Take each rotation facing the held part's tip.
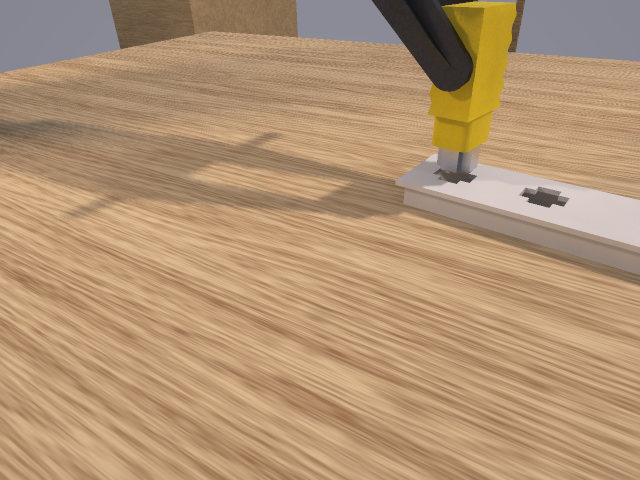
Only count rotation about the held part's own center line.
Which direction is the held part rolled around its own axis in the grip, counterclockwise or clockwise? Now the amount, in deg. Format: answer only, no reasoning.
Counterclockwise, 3 degrees
